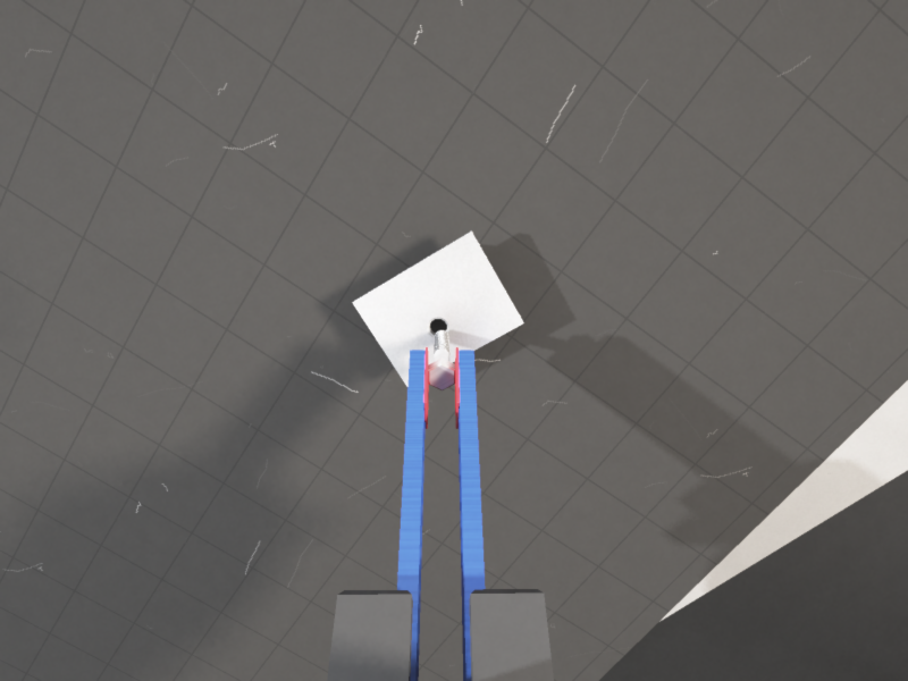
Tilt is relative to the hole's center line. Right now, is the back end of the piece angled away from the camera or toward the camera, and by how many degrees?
Away from the camera, 6 degrees

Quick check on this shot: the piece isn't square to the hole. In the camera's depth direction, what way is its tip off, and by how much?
Toward the camera, 6°

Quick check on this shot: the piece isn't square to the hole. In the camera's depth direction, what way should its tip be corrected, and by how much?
Away from the camera, 6°

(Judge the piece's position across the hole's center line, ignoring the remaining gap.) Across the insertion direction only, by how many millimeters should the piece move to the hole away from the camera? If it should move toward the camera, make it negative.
-2 mm

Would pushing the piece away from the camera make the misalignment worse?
Yes

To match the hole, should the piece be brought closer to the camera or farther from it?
Closer

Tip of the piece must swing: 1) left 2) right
2

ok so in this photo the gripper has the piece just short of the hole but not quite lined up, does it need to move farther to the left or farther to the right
farther to the left

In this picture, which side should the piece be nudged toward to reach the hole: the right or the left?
It should be nudged toward the left.

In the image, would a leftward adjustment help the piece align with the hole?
Yes
